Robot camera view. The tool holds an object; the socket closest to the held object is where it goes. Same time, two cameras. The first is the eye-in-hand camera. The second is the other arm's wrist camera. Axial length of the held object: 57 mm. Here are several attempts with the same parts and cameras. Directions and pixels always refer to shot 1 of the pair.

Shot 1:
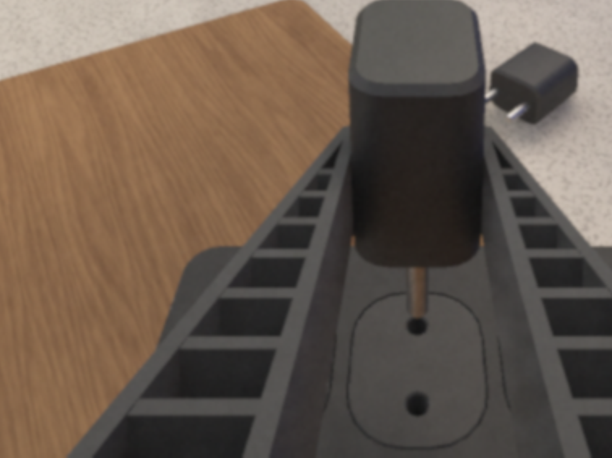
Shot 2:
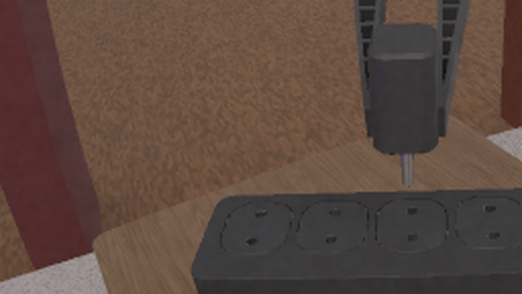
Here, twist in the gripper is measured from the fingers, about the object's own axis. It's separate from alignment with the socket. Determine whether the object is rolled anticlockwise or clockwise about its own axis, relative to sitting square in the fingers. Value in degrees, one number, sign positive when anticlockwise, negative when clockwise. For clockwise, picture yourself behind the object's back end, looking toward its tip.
0

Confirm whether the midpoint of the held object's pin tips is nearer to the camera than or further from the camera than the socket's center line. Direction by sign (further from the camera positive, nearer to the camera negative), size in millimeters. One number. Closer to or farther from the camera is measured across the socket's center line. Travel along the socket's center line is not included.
0

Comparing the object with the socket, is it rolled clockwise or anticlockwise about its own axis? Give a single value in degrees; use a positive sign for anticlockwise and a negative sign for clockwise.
0

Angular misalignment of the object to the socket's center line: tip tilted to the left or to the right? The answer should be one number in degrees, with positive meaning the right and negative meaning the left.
0

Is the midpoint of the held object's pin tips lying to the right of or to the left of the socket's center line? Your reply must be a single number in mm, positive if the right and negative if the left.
0
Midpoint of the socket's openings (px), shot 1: (417, 362)

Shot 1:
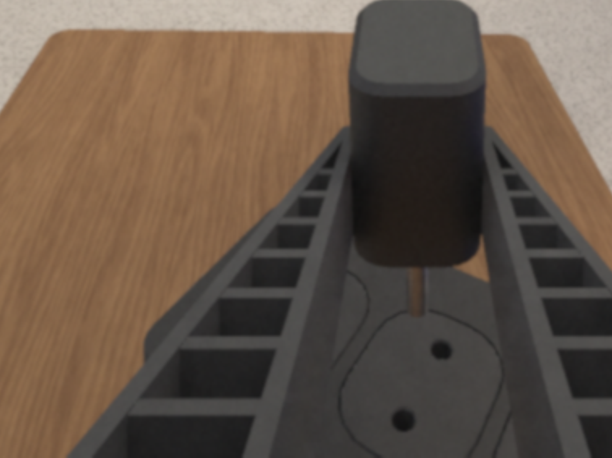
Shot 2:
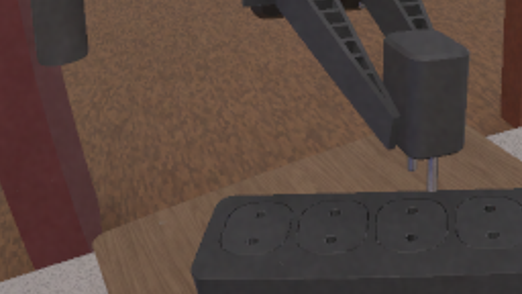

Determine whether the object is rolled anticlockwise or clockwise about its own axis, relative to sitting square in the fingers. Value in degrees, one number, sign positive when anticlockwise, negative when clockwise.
0

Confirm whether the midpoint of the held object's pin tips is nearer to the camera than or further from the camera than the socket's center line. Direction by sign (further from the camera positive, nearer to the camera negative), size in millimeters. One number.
5

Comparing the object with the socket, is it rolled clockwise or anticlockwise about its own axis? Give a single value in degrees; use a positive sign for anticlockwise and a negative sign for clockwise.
26

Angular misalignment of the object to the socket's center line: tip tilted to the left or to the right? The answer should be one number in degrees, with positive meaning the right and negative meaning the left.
4

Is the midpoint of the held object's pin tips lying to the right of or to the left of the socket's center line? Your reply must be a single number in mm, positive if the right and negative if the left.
-4
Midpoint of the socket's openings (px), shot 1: (423, 382)

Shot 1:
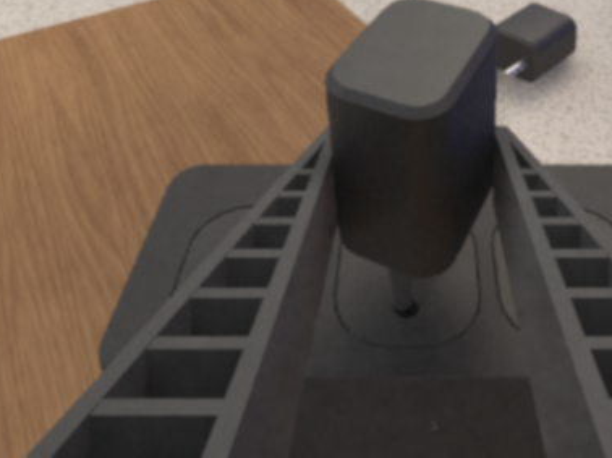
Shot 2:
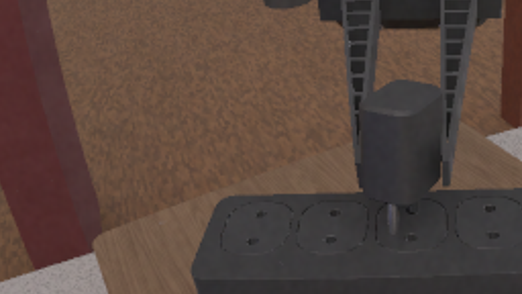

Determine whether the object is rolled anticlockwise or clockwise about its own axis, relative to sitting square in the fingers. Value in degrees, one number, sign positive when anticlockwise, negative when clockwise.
-26

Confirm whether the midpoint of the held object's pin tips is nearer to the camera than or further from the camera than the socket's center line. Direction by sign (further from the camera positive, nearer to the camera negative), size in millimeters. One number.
0

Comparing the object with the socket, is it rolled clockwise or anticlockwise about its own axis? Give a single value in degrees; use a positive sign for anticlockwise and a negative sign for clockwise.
-26

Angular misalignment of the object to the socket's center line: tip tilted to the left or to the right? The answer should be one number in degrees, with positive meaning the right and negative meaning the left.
2

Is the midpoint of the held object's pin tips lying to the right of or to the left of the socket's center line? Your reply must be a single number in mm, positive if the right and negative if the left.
3
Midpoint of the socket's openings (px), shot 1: (407, 269)
